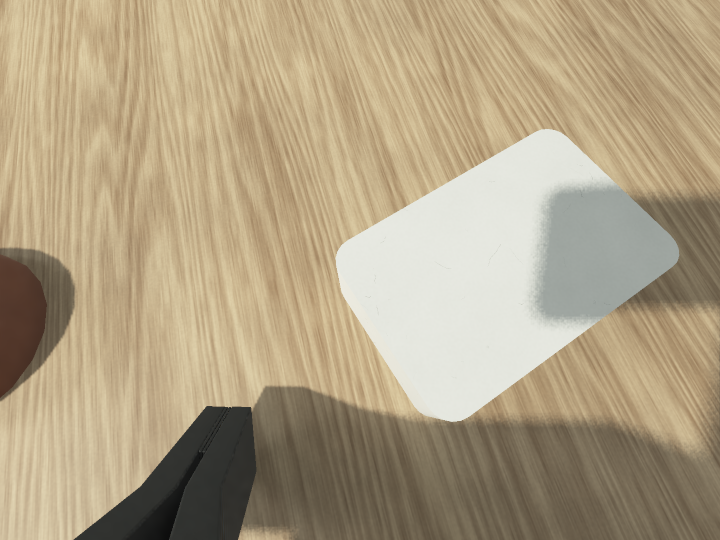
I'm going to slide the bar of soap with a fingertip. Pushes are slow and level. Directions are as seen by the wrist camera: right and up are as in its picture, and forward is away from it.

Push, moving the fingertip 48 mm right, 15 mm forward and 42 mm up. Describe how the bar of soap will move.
It slides, and turns clockwise by about 15° (seen from above).
